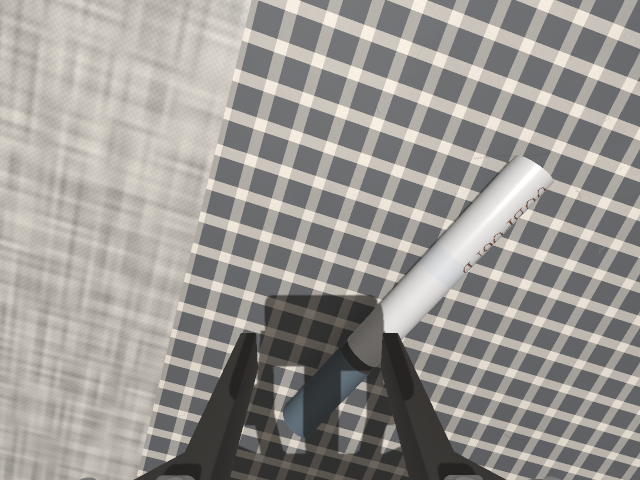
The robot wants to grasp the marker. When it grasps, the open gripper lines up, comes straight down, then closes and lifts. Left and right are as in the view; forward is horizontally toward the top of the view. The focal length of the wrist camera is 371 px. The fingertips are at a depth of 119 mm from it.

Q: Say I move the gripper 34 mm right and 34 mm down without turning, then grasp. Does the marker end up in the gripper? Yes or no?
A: Yes
